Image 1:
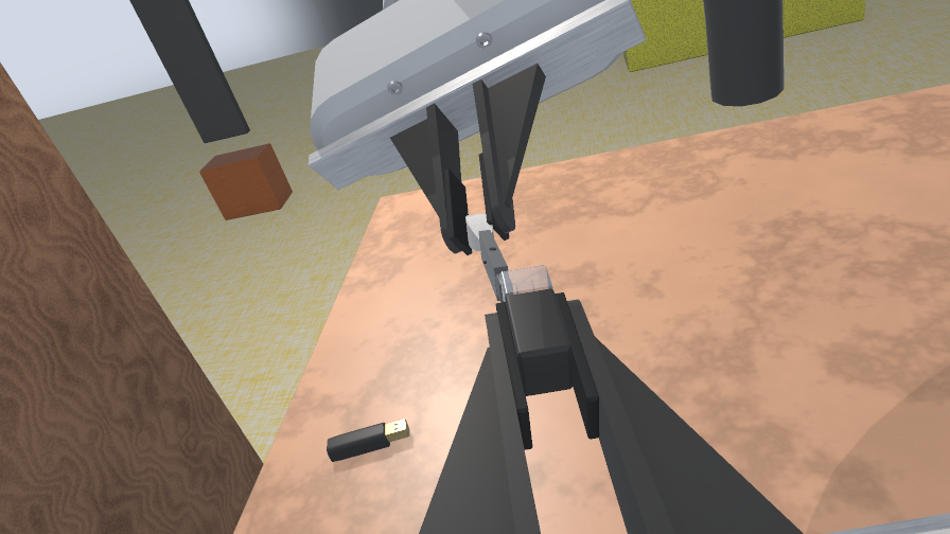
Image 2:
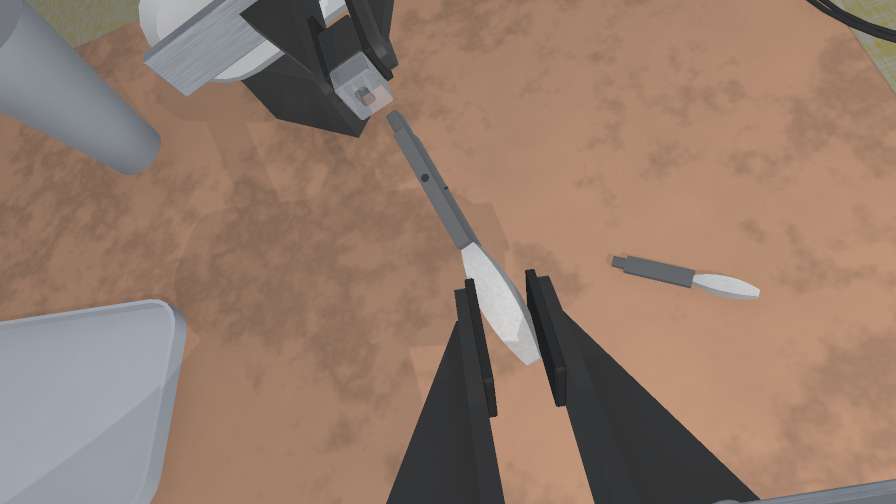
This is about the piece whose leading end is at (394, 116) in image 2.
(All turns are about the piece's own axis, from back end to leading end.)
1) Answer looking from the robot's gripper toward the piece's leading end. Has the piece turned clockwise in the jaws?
No
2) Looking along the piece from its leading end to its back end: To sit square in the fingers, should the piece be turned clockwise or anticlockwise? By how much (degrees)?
22 degrees anticlockwise
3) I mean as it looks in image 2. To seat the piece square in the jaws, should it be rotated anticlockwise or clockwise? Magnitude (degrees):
22 degrees clockwise
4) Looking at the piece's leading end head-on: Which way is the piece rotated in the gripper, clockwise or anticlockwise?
Clockwise
